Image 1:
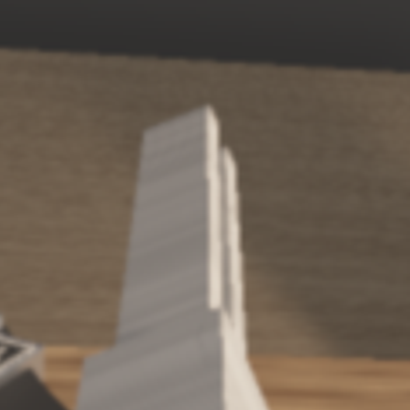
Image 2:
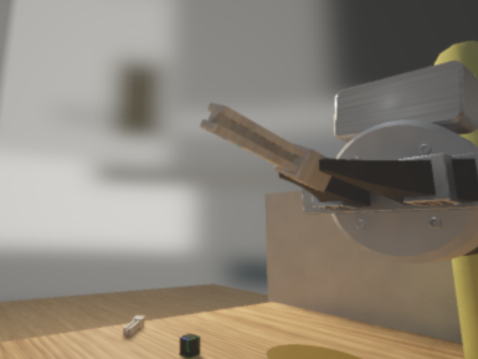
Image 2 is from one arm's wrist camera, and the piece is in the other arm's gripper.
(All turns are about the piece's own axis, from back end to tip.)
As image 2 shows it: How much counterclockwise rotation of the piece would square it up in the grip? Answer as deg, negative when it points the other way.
26

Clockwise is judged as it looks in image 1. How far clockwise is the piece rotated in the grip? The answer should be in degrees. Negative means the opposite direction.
-26

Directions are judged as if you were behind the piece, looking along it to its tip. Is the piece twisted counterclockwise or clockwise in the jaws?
Counterclockwise
